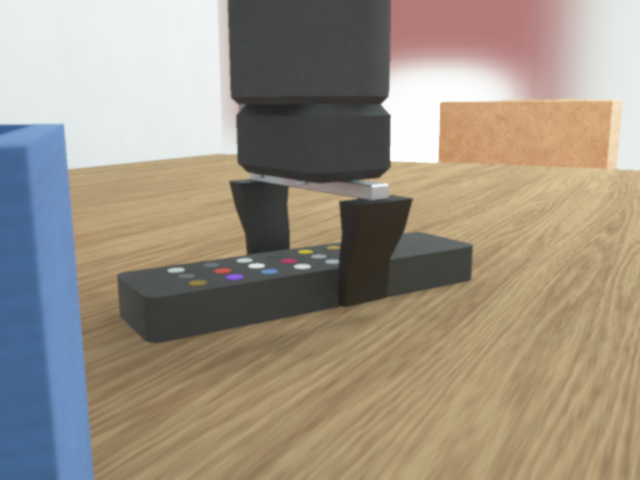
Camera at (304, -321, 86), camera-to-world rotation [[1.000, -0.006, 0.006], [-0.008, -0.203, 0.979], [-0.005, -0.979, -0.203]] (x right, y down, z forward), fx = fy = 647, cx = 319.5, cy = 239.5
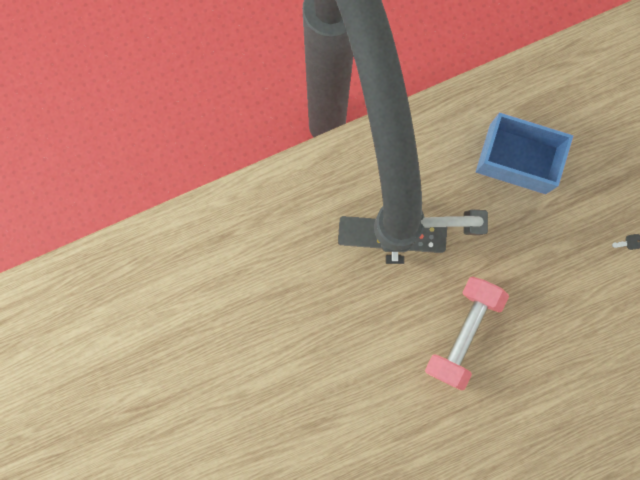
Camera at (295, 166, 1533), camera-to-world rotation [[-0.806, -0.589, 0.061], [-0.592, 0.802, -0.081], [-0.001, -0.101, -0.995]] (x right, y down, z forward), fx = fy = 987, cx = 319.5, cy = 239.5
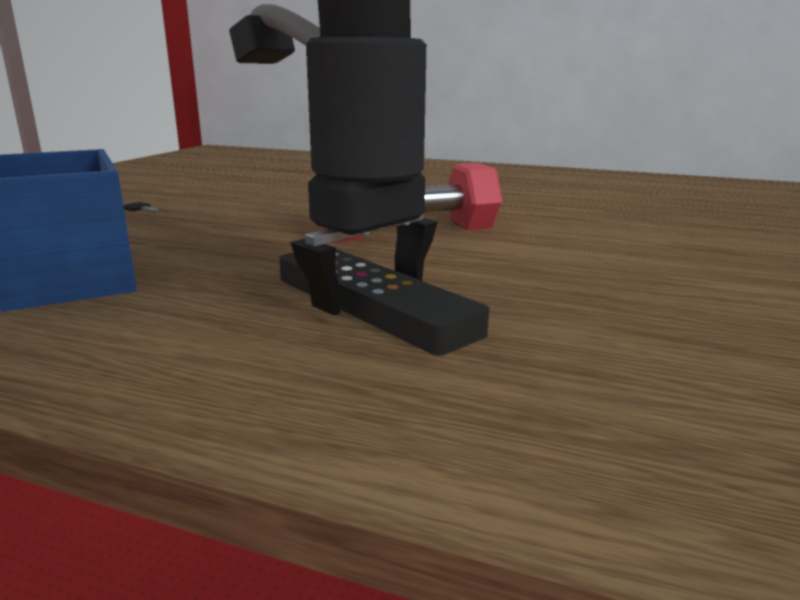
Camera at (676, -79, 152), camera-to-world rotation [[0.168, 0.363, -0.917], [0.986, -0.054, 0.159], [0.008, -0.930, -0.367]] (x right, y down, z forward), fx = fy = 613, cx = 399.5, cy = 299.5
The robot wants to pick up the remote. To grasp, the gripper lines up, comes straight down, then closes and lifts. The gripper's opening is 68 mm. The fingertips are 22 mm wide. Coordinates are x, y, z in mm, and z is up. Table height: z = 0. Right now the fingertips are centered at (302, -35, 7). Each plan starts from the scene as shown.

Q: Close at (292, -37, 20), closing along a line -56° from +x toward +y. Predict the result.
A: The fingers miss it, and close on air.

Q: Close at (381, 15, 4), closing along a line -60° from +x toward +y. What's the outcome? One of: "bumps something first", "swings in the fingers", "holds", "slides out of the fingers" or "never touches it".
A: slides out of the fingers

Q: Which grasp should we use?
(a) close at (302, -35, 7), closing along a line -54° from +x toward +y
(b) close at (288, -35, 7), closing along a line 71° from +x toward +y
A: (a)

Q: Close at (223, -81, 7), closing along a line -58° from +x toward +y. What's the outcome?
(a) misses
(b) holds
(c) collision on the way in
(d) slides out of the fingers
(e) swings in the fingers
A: d

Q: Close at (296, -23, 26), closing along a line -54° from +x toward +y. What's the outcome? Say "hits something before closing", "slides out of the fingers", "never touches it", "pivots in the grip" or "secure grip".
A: never touches it

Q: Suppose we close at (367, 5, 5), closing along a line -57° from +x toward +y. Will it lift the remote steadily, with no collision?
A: Yes

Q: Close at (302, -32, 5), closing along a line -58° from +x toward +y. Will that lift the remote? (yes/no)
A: yes

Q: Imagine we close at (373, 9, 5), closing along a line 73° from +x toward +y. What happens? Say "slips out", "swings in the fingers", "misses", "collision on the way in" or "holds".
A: collision on the way in
